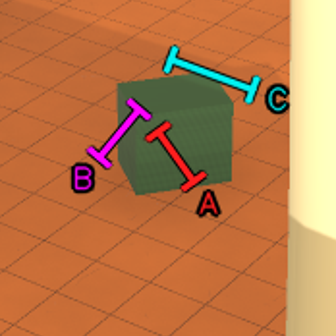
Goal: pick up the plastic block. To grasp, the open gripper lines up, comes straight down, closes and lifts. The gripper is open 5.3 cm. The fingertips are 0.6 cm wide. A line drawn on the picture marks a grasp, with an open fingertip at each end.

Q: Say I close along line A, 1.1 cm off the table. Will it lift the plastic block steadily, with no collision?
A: Yes.
